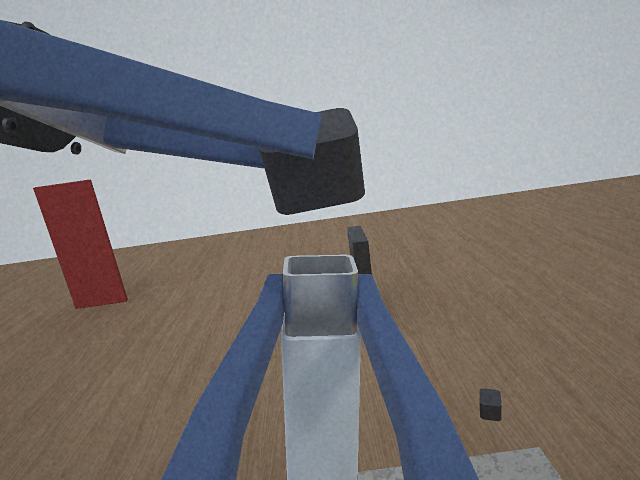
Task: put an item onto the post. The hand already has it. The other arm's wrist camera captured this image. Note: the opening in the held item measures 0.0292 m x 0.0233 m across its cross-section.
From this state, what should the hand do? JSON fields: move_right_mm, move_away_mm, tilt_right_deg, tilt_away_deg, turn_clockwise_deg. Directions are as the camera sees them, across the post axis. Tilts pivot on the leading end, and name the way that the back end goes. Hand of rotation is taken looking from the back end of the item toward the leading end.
{"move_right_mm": 0.2, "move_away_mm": -3.3, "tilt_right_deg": 9, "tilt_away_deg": 21, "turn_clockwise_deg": 2}
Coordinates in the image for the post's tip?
(319, 264)
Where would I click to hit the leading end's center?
(318, 189)
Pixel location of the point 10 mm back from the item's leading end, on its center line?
(313, 165)
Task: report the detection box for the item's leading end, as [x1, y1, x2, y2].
[275, 164, 368, 218]
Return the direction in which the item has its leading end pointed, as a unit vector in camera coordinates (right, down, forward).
[0.17, 0.77, 0.61]
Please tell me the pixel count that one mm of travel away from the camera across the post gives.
0.9
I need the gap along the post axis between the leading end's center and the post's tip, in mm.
28.7
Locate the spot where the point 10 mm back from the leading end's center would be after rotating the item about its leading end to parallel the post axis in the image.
(318, 162)
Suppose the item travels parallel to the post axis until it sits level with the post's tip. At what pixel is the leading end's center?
(319, 261)
